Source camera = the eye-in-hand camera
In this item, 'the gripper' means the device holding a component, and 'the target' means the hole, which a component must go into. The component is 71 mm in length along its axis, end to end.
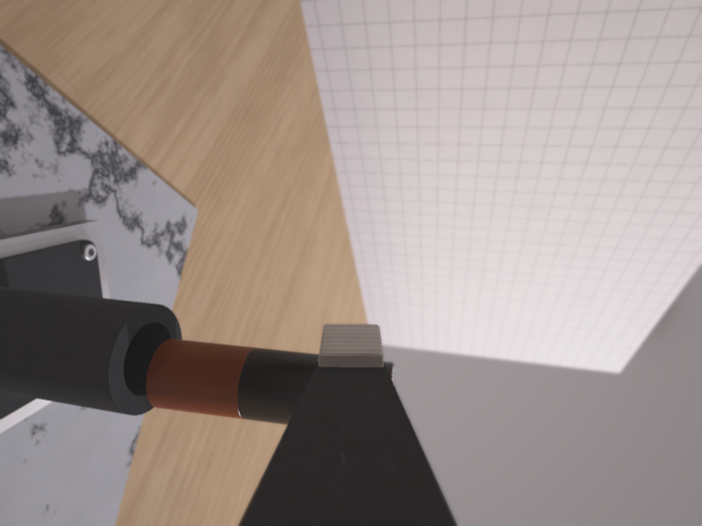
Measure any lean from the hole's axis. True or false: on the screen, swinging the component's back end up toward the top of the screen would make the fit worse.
True
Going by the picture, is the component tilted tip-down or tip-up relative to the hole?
tip-down
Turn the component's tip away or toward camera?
away
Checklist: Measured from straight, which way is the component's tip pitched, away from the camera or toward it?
The tip is pitched 4° toward the camera.
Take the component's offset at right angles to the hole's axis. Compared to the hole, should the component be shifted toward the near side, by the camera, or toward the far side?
Toward the near side, 6.0 mm.
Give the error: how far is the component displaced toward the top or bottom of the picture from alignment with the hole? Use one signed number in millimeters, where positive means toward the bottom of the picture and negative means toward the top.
+3.4 mm
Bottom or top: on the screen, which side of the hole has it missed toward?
bottom
